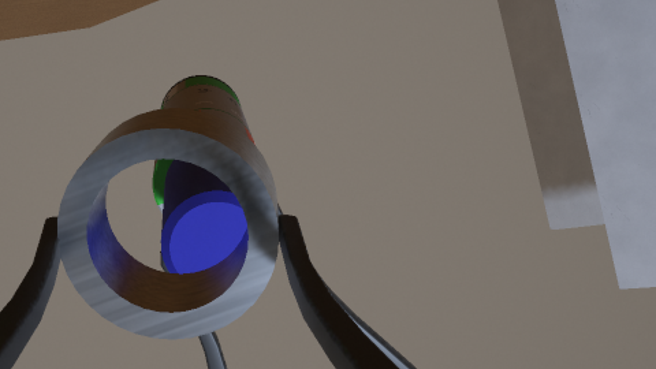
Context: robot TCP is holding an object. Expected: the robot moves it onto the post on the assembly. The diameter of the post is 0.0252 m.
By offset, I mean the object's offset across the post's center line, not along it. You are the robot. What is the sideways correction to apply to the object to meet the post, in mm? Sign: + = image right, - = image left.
+7.4 mm
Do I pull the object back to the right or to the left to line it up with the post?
right
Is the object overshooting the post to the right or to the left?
left
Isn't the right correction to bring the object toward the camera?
No
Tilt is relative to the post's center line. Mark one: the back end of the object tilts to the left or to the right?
left
